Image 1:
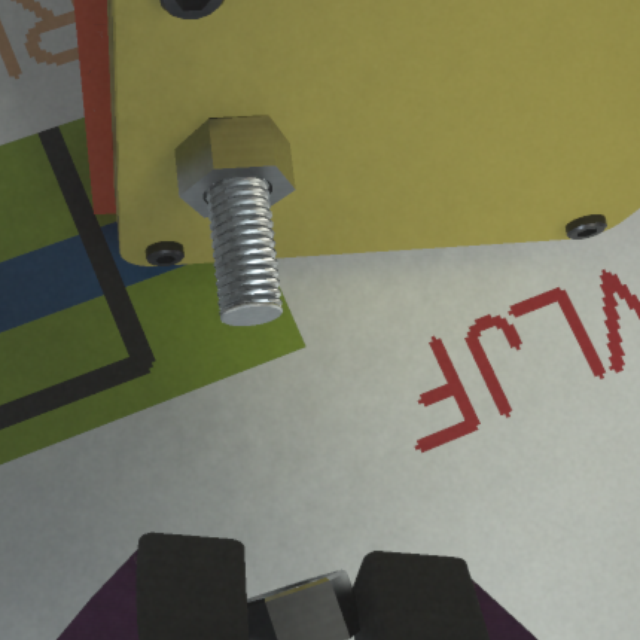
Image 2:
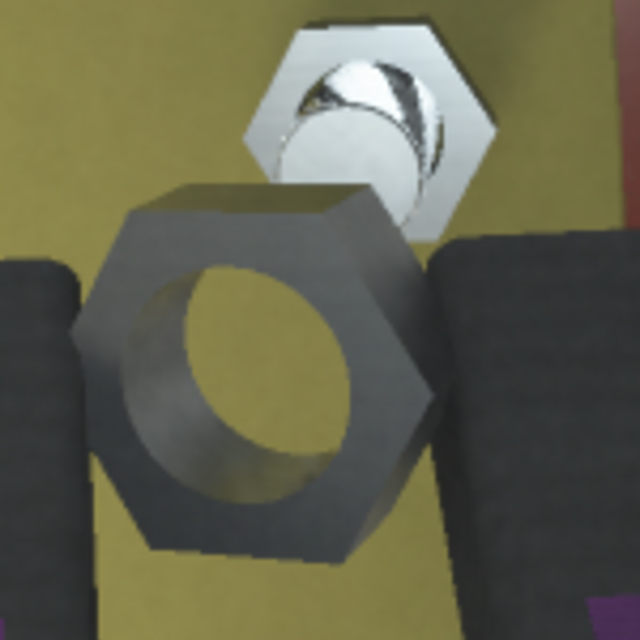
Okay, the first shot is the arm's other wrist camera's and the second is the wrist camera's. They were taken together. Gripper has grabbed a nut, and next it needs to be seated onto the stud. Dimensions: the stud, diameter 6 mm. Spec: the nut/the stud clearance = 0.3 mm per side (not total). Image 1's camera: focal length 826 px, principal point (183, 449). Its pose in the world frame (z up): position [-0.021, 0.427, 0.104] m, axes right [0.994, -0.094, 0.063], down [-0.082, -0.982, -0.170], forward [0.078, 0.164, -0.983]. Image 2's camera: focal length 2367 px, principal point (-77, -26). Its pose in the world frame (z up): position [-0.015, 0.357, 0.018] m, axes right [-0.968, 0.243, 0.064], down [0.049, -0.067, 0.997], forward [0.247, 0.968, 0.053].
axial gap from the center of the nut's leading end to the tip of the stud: 24.7 mm
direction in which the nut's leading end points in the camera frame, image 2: [0.45, -0.09, 0.89]
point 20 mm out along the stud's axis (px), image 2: (304, 271)
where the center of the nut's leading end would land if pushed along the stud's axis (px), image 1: (254, 311)
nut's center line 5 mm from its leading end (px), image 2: (234, 384)
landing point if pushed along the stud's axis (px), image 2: (349, 207)
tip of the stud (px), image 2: (349, 176)
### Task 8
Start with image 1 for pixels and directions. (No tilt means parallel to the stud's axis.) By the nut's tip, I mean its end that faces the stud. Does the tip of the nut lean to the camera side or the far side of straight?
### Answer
It leans to the camera side, by 2°.
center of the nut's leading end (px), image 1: (285, 588)
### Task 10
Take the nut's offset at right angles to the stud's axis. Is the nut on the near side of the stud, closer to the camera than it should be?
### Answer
Yes
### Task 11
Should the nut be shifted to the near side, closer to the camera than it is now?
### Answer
No
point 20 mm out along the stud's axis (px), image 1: (276, 534)
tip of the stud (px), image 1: (251, 316)
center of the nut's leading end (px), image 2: (291, 343)
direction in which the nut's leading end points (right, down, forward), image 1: [-0.31, -0.94, 0.15]
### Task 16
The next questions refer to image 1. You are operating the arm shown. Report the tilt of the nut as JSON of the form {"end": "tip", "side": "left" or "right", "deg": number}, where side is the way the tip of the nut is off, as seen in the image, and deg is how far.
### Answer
{"end": "tip", "side": "left", "deg": 13}
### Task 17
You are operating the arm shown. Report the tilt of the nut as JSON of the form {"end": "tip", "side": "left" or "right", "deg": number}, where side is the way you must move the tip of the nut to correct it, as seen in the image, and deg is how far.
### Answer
{"end": "tip", "side": "right", "deg": 13}
